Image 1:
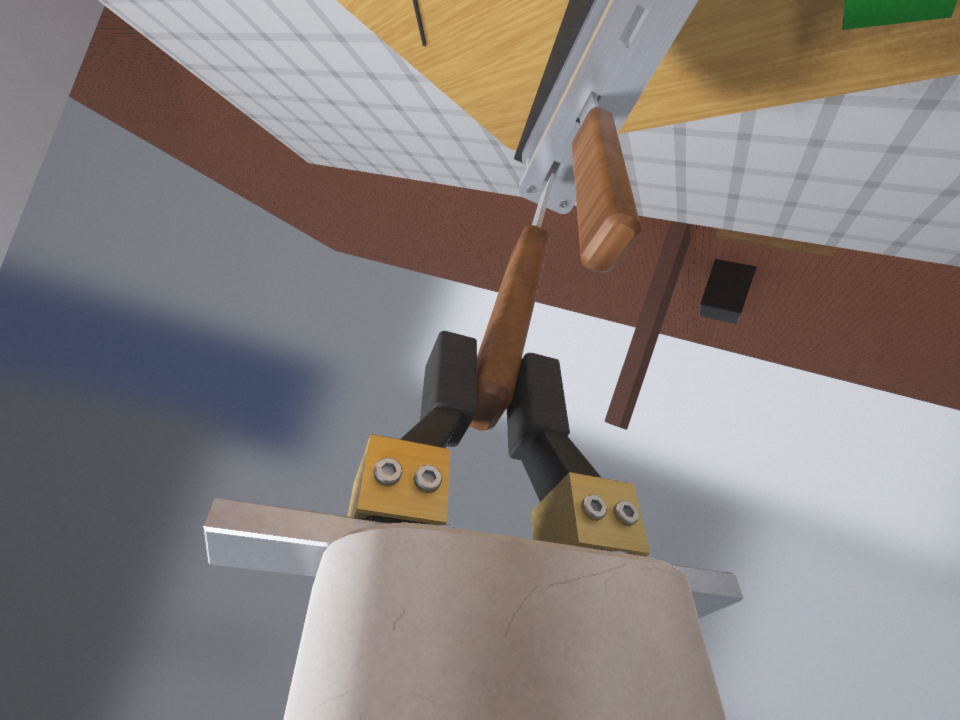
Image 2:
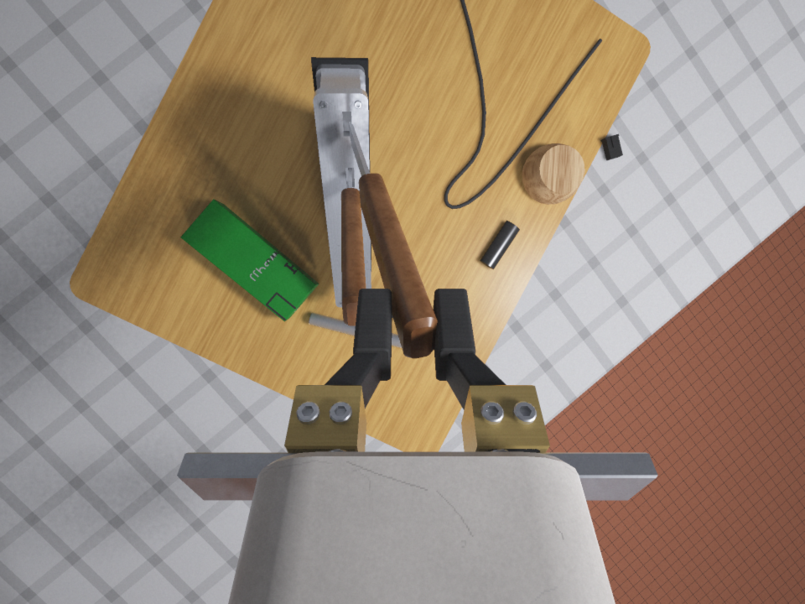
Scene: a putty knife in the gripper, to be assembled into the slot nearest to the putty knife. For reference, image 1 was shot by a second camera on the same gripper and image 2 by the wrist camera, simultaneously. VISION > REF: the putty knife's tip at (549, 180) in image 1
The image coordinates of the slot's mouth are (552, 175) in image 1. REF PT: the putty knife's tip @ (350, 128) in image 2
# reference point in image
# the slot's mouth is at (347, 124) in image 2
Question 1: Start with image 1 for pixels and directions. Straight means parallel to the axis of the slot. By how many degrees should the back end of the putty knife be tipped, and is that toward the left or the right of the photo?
7°, toward the right.
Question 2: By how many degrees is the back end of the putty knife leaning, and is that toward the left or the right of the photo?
7°, toward the left.
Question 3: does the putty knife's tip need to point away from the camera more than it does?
no
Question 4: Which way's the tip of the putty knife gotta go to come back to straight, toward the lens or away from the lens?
Toward
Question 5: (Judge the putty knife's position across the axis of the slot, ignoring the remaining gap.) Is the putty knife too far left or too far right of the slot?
left
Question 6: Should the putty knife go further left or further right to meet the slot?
right
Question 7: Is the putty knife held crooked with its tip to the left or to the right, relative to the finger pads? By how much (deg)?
right, 13°
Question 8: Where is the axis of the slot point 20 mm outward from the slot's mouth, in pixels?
(552, 194)
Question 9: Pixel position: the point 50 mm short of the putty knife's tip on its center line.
(535, 229)
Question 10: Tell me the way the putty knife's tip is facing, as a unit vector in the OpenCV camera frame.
[0.22, -0.66, 0.72]
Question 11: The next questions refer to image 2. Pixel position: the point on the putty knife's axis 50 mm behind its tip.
(365, 175)
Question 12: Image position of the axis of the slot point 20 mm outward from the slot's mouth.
(347, 140)
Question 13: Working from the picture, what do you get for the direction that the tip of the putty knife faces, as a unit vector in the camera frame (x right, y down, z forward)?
[-0.23, -0.72, 0.66]
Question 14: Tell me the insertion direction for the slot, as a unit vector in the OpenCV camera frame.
[-0.10, -0.73, 0.67]
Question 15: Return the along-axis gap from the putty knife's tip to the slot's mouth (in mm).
6.7 mm
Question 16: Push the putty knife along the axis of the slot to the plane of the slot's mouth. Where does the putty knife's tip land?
(349, 123)
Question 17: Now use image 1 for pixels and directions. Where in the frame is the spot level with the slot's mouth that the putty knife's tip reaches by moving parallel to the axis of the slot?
(549, 174)
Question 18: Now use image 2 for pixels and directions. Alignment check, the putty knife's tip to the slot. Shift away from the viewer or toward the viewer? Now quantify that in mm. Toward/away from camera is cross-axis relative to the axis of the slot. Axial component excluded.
away, 0.4 mm
